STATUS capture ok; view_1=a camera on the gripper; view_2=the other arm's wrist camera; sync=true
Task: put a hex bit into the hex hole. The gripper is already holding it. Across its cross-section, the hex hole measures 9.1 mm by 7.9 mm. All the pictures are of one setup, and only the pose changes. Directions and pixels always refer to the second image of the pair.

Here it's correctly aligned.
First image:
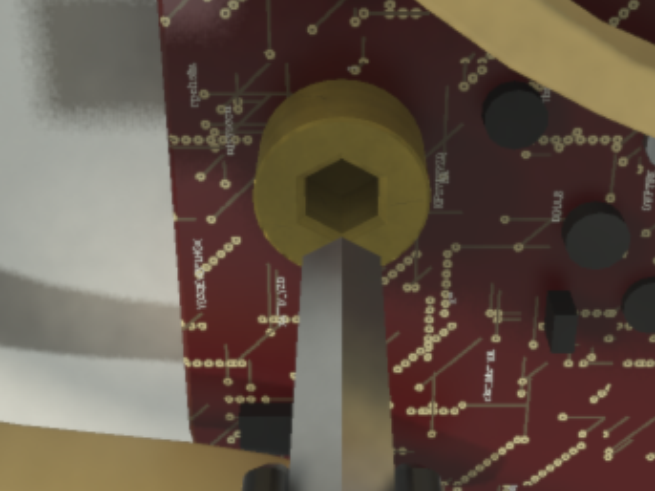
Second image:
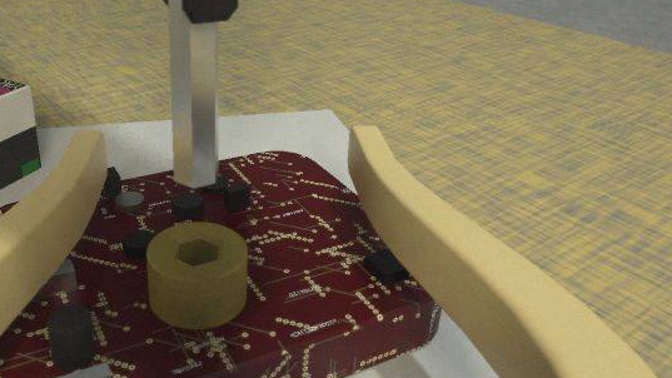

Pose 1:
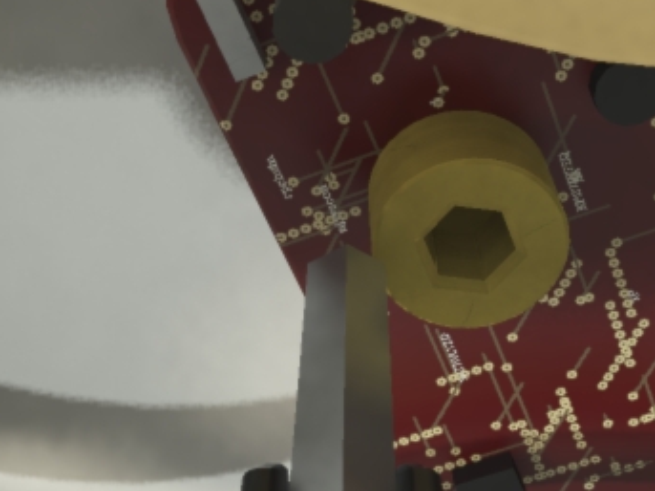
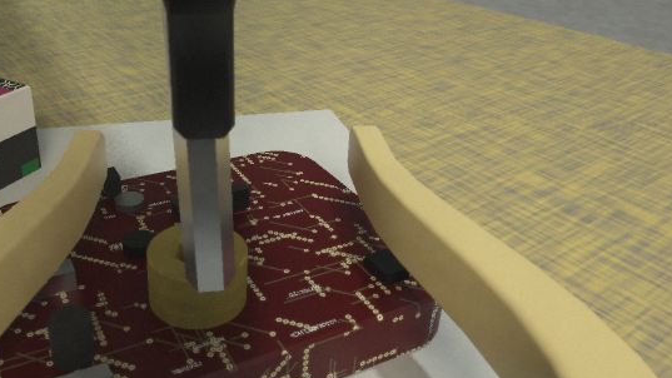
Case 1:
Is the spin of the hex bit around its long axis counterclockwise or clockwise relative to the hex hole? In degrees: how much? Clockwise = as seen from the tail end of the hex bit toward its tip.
22 deg clockwise
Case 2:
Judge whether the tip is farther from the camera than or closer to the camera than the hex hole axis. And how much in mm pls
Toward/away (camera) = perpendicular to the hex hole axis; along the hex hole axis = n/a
12 mm closer
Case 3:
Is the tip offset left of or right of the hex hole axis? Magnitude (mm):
2 mm right
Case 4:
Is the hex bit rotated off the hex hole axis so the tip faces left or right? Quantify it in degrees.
3 deg right
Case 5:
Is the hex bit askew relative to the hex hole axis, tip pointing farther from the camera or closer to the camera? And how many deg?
1 deg farther
